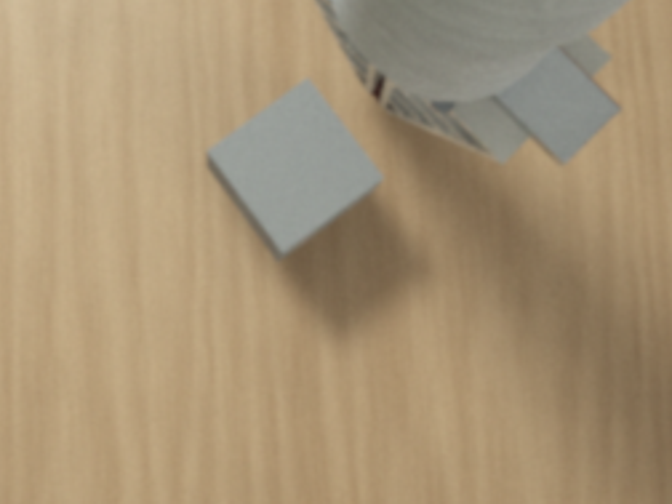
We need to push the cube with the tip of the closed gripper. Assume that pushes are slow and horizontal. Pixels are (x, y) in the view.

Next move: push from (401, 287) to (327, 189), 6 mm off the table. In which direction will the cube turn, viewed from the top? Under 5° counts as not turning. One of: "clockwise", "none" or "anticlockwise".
anticlockwise
